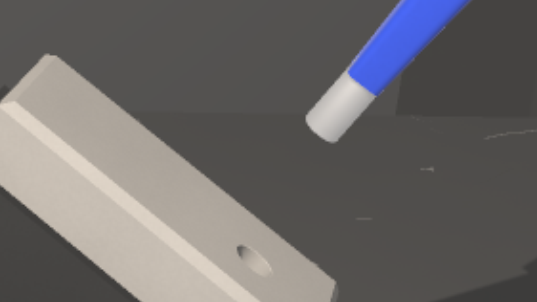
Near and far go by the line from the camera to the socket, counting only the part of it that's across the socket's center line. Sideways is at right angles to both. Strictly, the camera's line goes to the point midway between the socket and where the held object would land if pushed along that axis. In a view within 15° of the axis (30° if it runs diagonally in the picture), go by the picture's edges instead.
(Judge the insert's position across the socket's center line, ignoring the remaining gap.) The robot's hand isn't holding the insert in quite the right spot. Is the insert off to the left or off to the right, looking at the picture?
It's off to the left.
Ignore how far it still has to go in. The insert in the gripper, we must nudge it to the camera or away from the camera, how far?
Away from the camera, 6.6 mm.
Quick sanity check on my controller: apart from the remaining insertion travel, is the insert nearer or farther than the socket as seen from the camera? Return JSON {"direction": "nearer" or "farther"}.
{"direction": "nearer"}
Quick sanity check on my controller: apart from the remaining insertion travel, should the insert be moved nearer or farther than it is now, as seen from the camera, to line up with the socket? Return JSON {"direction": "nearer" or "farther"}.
{"direction": "farther"}
